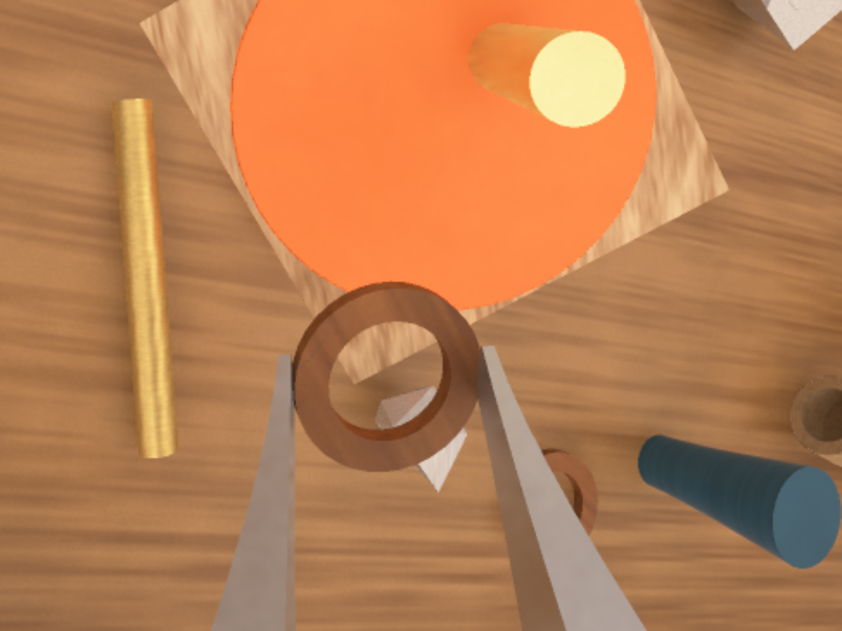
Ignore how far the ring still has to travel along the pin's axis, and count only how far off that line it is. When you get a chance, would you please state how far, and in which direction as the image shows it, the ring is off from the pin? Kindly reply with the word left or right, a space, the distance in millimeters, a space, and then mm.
left 36.6 mm

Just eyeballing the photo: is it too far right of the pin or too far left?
It's too far left.

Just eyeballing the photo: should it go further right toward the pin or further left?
It should go further right.

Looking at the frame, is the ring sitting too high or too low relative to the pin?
Too low

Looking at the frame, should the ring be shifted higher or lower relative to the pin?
Higher

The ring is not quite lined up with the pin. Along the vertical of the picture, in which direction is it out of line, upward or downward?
Downward

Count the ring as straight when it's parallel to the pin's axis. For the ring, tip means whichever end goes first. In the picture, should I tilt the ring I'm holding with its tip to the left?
No
